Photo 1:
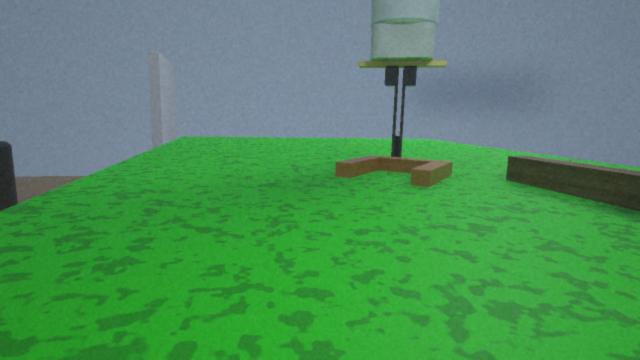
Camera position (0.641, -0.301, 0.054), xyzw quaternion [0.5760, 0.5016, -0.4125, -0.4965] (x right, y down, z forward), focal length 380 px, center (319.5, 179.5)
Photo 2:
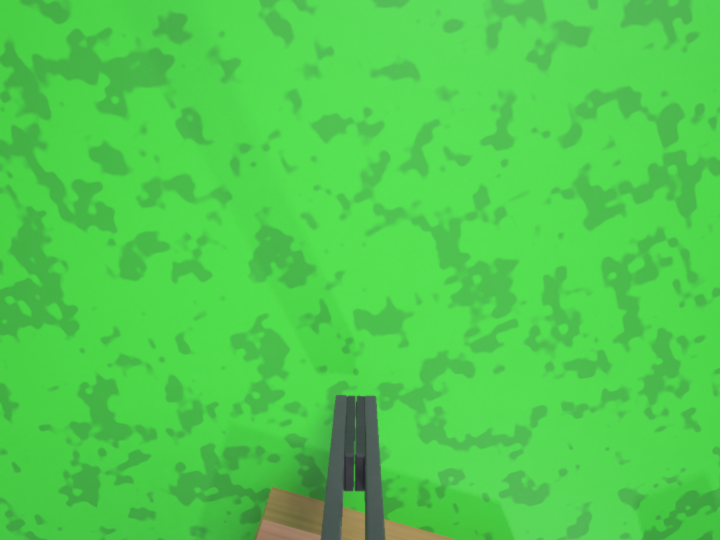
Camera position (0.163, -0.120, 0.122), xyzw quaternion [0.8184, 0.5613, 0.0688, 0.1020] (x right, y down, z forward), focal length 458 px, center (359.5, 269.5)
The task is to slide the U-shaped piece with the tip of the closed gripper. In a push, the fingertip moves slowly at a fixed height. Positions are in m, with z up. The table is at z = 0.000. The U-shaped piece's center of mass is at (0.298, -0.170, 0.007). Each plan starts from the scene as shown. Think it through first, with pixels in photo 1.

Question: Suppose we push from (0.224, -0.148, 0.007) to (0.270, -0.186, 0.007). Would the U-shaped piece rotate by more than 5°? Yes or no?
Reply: Center of mass: (398, 167)
Path: (393, 158) to (373, 163)
Looking along the push, its line passes 0.031 m right of the center of mass.
Pushing on the right turns it counterclockwise.
Answer: Yes

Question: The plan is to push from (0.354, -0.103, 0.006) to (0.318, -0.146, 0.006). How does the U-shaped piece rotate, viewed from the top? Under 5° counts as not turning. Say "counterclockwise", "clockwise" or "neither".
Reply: Center of mass: (398, 167)
Path: (498, 178) to (431, 171)
Looking along the push, its line passes 0.001 m right of the center of mass.
That leaves almost no lever to turn it.
Answer: neither

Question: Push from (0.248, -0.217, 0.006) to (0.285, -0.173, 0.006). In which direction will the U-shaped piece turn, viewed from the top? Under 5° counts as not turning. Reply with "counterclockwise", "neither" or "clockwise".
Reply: Center of mass: (398, 167)
Path: (339, 161) to (391, 166)
Looking along the push, its line passes 0.009 m left of the center of mass.
Pushing on the left turns it clockwise.
Answer: clockwise

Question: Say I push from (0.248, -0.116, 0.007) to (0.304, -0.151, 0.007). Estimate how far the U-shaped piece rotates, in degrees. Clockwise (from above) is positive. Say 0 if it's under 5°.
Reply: Center of mass: (398, 167)
Path: (429, 161) to (419, 168)
Looking along the push, its line passes 0.019 m left of the center of mass.
Pushing on the left turns it clockwise.
Answer: 17
